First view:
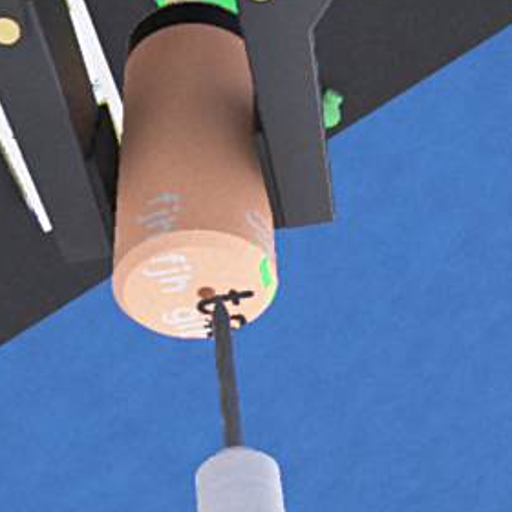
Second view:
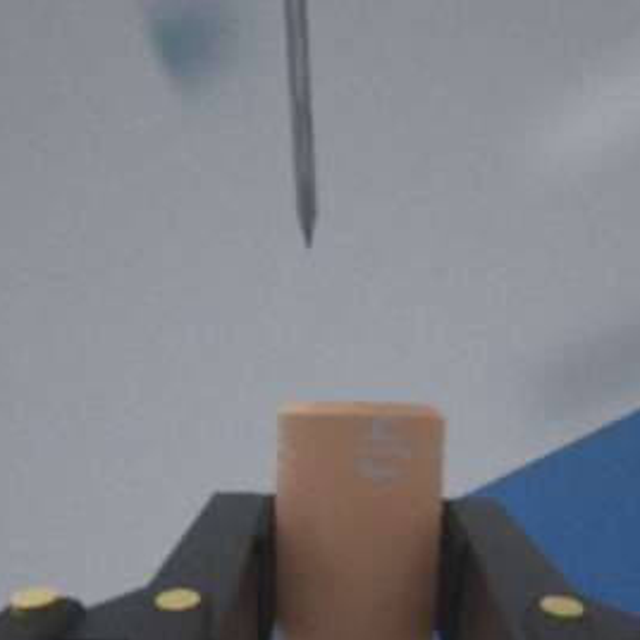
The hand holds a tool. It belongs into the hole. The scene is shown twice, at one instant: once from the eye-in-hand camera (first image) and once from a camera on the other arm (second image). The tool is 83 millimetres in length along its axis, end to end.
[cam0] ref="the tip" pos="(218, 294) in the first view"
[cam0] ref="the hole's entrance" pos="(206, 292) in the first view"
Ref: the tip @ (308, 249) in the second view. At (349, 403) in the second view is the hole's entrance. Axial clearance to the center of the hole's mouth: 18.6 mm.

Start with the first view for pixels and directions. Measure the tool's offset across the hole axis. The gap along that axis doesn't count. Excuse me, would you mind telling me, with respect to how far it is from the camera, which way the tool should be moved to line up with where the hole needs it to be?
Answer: Farther from the camera
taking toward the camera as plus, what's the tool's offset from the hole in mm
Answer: +22.2 mm
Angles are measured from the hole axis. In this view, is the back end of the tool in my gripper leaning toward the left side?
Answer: No
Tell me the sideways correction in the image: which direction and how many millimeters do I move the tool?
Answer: Left, 1.9 mm
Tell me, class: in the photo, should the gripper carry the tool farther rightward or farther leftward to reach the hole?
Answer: It should carry it farther leftward.
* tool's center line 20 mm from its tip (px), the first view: (229, 405)
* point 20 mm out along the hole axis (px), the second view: (352, 275)
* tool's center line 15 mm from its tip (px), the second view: (301, 116)
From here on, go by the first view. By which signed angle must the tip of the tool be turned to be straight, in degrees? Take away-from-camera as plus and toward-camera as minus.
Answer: -3°
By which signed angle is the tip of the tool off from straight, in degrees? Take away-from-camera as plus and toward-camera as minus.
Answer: +3°
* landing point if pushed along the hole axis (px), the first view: (215, 203)
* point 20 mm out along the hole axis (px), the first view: (207, 390)
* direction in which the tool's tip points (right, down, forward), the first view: [-0.11, -0.64, 0.76]
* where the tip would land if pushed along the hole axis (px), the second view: (307, 397)
